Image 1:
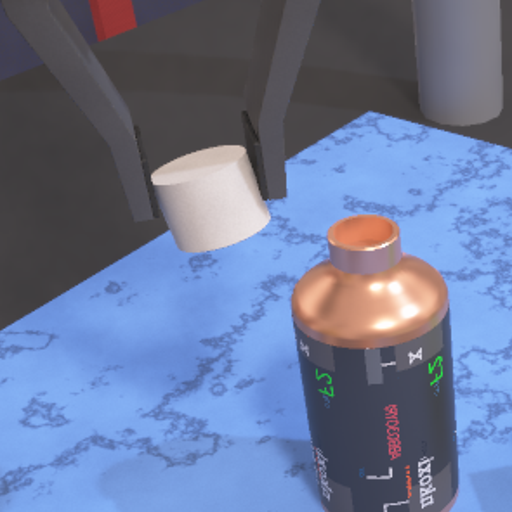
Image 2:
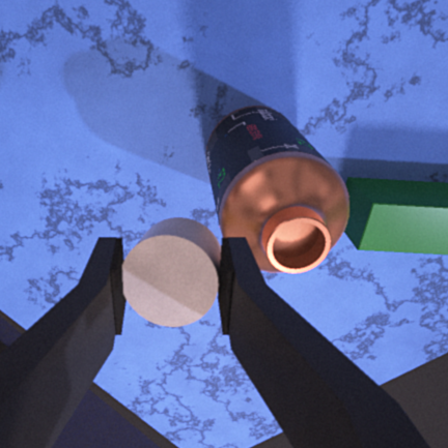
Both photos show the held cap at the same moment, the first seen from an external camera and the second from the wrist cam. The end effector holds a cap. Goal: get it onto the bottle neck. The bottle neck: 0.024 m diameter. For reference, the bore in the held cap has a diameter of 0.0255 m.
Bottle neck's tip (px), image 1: (363, 231)
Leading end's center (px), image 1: (224, 231)
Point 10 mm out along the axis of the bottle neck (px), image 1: (360, 204)
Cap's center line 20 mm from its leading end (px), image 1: (200, 172)
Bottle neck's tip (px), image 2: (298, 246)
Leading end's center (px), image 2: (180, 258)
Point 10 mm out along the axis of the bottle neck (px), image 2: (305, 260)
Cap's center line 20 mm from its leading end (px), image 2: (170, 279)
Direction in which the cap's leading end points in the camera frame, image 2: [0.18, -0.36, 0.92]
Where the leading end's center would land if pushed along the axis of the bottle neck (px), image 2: (179, 247)
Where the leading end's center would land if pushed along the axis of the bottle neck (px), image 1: (228, 254)
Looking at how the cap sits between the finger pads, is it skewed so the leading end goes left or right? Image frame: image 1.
Right
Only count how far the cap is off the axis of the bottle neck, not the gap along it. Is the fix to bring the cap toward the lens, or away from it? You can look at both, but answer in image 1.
Away from the lens, 5.8 mm.
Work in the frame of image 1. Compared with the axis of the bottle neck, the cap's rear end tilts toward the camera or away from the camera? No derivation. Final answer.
Away
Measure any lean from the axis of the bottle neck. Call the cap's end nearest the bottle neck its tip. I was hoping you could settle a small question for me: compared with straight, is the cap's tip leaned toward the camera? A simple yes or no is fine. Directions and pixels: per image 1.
Yes
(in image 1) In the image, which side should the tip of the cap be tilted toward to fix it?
Left
